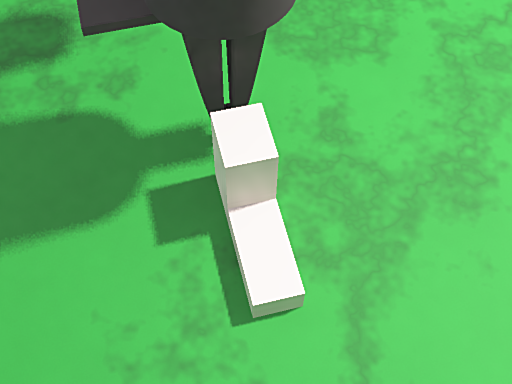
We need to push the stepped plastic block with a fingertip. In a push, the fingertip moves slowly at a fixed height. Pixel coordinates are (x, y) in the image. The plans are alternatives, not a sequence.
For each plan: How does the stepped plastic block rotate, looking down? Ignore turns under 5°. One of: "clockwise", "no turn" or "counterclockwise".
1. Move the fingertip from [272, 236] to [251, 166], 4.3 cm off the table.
no turn
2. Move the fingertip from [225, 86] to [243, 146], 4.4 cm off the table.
no turn
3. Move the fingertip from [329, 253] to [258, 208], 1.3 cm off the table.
clockwise
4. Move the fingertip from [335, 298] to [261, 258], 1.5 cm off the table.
clockwise
